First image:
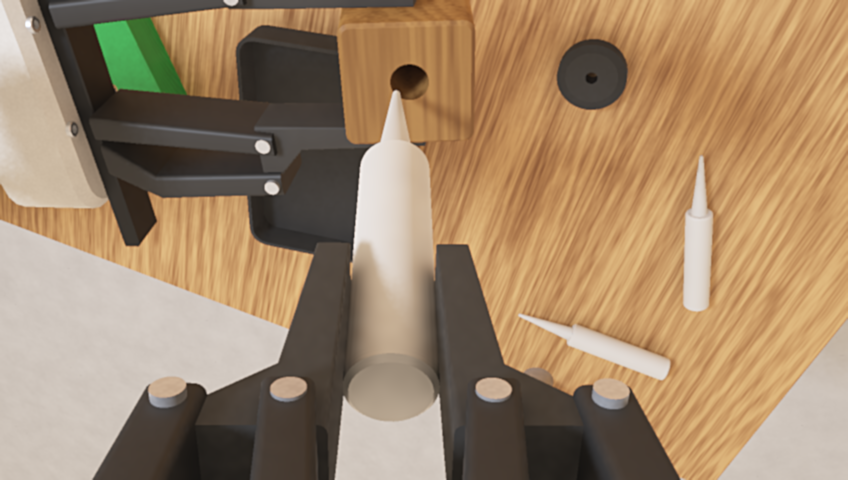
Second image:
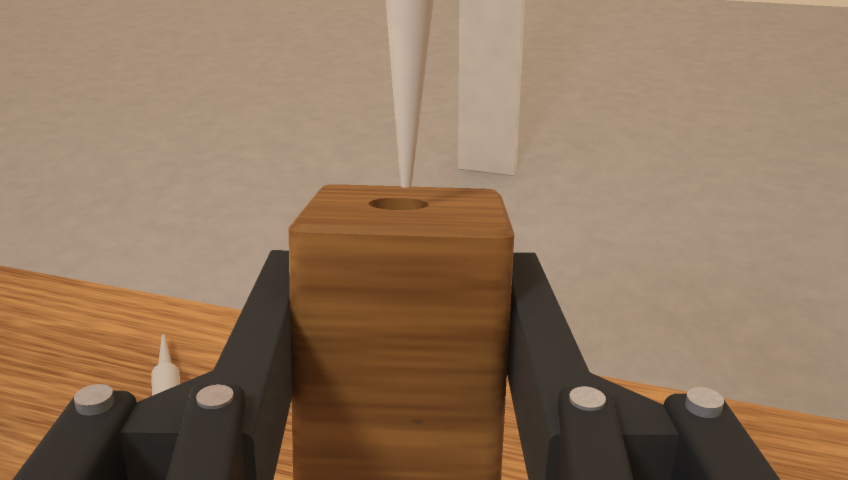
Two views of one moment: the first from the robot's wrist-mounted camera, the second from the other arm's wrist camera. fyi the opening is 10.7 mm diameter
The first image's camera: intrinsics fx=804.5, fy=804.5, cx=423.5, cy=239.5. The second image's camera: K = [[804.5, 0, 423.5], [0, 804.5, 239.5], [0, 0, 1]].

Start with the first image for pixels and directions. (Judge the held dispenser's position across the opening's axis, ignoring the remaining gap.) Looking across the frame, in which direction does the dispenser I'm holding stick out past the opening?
To the left.

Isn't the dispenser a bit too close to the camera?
No
